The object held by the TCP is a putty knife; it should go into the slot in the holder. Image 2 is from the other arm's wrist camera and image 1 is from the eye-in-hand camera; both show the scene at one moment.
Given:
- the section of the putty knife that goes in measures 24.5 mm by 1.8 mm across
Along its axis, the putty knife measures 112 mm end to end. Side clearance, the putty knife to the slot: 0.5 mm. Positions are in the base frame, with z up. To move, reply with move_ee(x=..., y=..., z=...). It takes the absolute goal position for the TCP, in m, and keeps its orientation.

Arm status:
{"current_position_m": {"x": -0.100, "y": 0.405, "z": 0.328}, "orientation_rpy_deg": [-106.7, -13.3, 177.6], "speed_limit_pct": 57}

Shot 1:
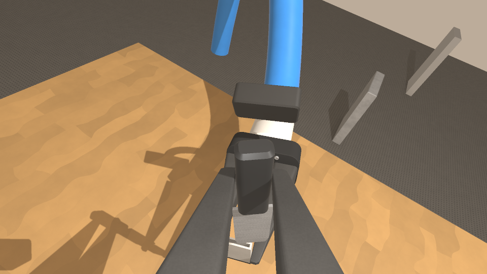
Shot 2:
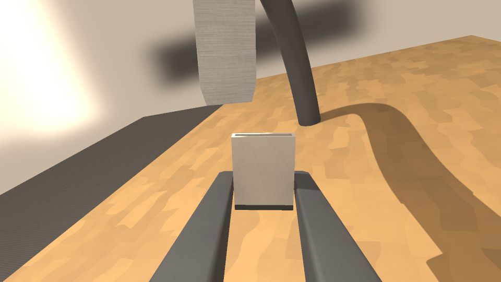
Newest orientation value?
[-106.7, -13.3, 177.6]

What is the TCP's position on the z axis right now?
0.328 m
